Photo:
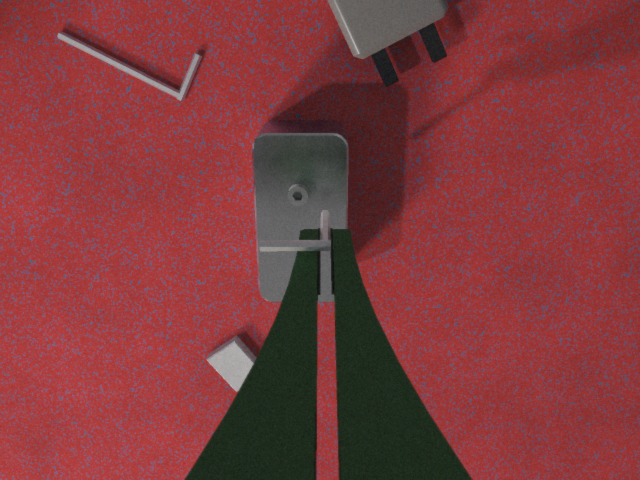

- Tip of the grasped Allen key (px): (325, 213)
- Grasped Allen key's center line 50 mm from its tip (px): (325, 240)
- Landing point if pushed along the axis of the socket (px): (325, 207)
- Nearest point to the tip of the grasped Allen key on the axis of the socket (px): (296, 202)
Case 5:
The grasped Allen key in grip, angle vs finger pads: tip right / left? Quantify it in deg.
0°
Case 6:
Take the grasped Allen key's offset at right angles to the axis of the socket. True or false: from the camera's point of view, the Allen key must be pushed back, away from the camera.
False
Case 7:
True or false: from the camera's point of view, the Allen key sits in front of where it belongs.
False
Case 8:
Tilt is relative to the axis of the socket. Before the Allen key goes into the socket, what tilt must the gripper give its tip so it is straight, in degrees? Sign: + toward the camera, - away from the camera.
+9°
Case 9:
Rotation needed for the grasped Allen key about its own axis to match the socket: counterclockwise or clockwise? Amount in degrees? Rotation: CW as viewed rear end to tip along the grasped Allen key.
Unclear from this view: somewhere between 4° clockwise and 26° counterclockwise. A closer look or another angle would help.
